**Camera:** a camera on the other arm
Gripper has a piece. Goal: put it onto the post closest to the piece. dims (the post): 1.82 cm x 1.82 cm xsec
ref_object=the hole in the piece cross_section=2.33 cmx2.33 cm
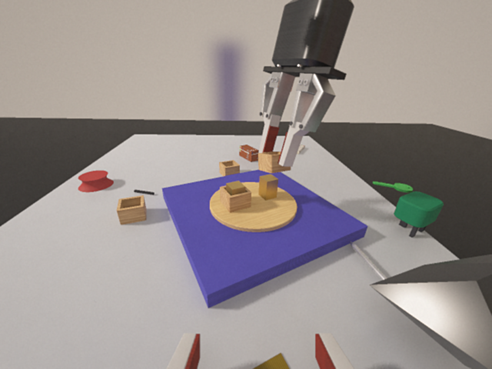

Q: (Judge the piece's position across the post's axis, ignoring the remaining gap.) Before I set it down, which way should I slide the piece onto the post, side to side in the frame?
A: Left
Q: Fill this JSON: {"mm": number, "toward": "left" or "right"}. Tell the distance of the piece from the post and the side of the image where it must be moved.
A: {"mm": 6, "toward": "left"}
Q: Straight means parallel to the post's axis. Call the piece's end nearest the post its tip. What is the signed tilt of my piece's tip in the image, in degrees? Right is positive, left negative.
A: 5°
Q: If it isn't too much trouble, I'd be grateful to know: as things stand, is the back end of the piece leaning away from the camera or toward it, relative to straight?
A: Away
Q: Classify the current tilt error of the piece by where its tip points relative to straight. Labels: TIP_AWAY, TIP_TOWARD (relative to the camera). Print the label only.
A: TIP_TOWARD
